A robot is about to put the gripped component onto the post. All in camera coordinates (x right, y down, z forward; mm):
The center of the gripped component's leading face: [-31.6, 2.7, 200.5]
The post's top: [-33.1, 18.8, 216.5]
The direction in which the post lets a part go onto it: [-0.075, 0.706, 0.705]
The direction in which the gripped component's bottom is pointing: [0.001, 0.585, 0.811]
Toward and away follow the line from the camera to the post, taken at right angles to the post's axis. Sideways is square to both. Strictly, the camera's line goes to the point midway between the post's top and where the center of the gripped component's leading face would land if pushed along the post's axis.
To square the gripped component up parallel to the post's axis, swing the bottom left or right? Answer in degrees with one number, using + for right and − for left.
-6
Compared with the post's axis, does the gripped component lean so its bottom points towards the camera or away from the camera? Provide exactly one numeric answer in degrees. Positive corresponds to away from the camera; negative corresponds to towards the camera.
9
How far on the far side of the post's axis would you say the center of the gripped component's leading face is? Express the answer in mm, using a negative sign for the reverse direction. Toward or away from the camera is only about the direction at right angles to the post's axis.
0.1
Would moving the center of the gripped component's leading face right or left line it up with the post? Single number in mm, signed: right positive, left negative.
0.2
